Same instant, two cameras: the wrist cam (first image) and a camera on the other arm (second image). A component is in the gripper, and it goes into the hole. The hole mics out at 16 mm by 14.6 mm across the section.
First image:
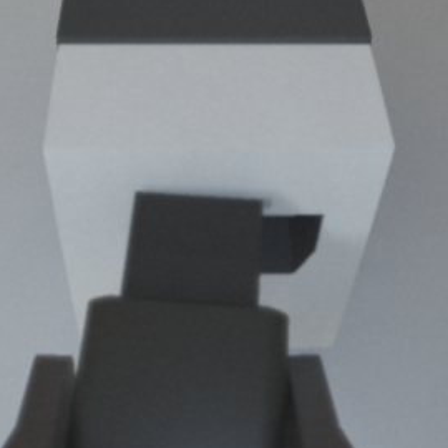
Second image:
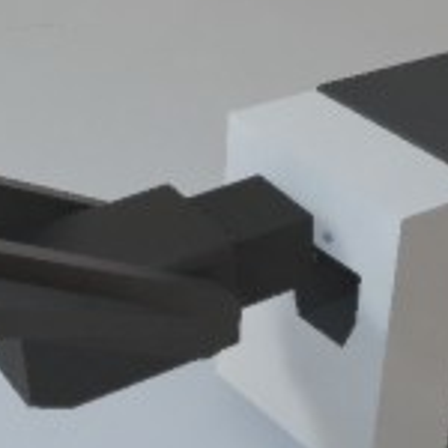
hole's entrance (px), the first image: (258, 246)
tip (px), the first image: (198, 223)
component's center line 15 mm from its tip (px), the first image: (188, 331)
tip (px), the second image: (287, 231)
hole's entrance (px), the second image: (323, 293)
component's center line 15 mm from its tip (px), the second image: (205, 261)
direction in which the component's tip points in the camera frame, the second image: [0.85, -0.31, 0.42]
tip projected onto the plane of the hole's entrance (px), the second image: (294, 229)
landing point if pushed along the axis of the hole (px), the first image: (198, 215)
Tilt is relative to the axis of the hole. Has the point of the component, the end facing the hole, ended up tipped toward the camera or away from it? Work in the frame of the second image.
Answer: Toward the camera
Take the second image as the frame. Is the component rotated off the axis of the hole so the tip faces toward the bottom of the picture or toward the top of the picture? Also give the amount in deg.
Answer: up, 1 degree
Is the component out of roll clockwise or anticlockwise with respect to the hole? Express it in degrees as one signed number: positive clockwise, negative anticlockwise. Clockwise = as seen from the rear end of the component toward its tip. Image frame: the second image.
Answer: -1
